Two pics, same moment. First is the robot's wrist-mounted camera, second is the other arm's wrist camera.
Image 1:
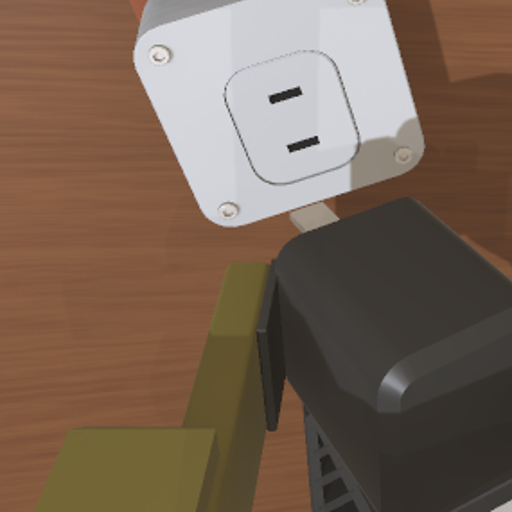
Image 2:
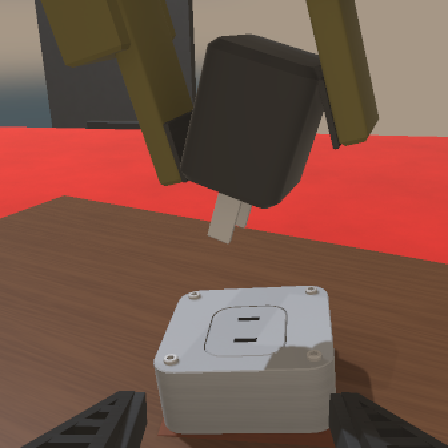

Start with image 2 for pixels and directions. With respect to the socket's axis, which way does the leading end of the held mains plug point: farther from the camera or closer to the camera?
Farther
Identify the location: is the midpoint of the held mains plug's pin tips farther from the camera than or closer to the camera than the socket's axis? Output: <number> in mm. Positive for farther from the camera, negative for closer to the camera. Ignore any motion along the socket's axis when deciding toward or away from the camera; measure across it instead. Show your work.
Image 2: leading end at (226, 231), socket at (247, 329)
Image 1: leading end at (307, 239), socket at (294, 120)
Let g be the gap along the axis, d the offset away from image 2's camera, and s the offset to the right in image 2
s ≈ -2.6 mm
In image 2 it looks 27.2 mm out along the axis: 0.87 g + 0.5 d = 27.2
In image 1 it looks 21.5 mm out along the axis: 0.49 g - 0.83 d - 0.27 s = 21.5
Solving: g = 34.1 mm, d = -4.9 mm
So: -4.9
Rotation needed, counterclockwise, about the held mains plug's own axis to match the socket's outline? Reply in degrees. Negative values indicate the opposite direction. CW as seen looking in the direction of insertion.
14
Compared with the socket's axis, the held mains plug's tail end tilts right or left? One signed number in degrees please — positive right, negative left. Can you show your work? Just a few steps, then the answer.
Leading end at (226, 231)
30 mm back along its center line: (256, 128)
If it were straight, that would be at (214, 122)
The difference has a component of 40.9 px right
At about 3.94 px/mm, that's 40.9 / 3.94 = 10.4 mm
Its tail end leans asin(10.4 / 30) = 20° that way, so its leading end points left
So: 20
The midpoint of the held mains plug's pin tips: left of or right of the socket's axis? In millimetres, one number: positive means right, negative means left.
-2.6
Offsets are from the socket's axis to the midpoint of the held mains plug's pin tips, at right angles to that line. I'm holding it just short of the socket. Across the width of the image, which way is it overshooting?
To the left.
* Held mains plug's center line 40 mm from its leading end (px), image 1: (432, 380)
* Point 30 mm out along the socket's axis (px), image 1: (307, 200)
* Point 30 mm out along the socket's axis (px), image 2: (237, 238)
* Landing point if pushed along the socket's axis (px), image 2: (239, 338)
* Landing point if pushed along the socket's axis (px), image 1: (293, 142)
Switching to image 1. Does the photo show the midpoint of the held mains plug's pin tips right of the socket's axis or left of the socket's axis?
Left
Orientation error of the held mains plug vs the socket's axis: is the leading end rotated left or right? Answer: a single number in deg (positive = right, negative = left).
-21
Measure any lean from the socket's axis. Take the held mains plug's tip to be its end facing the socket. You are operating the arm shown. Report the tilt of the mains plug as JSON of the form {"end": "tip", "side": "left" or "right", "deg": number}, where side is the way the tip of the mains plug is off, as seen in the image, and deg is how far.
{"end": "tip", "side": "left", "deg": 21}
